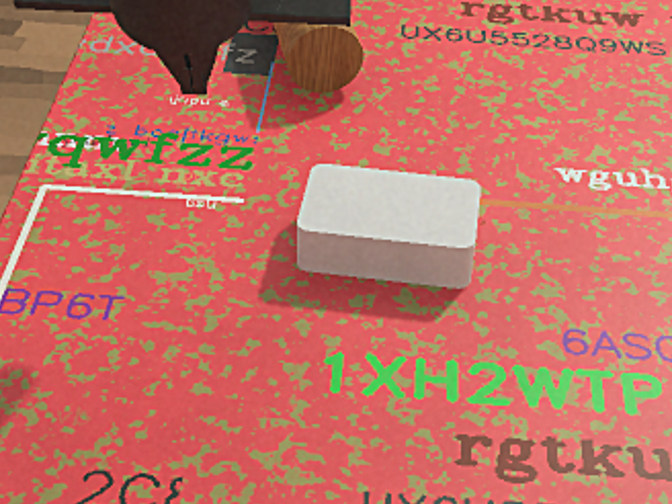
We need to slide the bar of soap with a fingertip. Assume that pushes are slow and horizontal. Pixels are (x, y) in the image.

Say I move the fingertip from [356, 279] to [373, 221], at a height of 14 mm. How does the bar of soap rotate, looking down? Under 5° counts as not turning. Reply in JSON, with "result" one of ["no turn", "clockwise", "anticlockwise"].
{"result": "clockwise"}

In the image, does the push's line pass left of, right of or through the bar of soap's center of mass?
Left of it

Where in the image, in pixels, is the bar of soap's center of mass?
[389, 224]

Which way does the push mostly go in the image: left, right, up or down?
up
